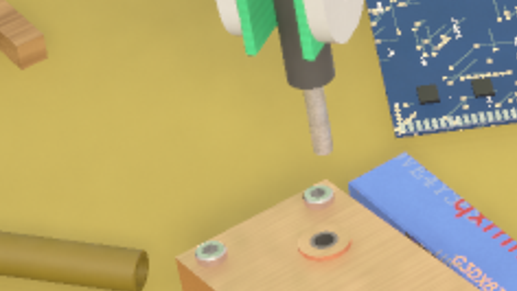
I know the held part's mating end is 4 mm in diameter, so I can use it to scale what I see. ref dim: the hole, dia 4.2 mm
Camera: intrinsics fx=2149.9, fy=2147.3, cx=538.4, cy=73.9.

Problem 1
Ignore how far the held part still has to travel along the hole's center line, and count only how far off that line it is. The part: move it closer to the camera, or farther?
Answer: Farther
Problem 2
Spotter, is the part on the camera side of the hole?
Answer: Yes
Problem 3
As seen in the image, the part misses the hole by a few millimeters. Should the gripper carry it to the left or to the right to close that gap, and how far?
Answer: To the left, 3.0 mm
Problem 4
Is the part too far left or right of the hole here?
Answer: right
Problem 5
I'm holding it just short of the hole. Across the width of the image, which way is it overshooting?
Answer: To the right.
